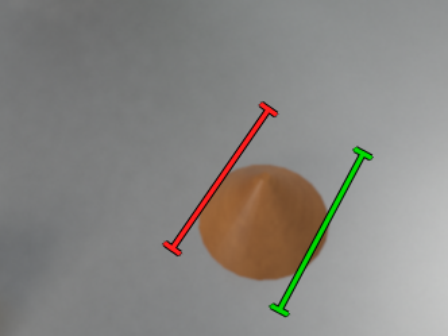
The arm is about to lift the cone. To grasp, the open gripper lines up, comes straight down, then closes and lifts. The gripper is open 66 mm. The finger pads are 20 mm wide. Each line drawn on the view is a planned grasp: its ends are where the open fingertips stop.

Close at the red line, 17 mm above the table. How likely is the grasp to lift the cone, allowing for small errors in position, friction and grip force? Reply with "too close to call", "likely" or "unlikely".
unlikely
